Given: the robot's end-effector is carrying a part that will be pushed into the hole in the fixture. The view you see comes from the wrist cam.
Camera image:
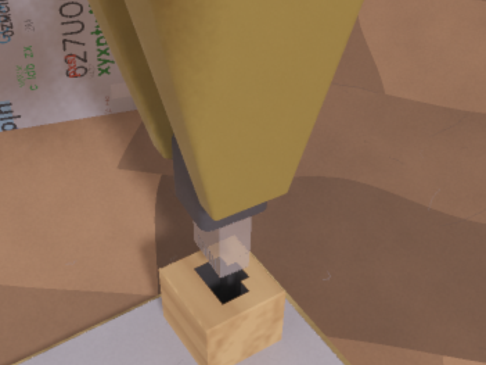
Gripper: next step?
Turn the part 4.3° counterclockwise, as seen from its back end. Then guide it straight in.

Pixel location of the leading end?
(221, 254)

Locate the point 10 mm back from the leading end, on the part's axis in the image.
(220, 219)

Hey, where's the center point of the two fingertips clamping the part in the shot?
(217, 170)

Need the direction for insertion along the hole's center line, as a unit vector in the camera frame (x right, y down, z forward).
[0.02, 0.69, 0.72]

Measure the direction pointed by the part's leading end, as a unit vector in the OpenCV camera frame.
[0.02, 0.69, 0.72]

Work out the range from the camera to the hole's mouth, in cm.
15.4 cm

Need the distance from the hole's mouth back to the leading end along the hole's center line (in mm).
8.2

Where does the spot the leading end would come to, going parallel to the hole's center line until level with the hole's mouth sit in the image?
(221, 279)

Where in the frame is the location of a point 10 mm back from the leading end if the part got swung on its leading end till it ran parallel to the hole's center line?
(220, 219)
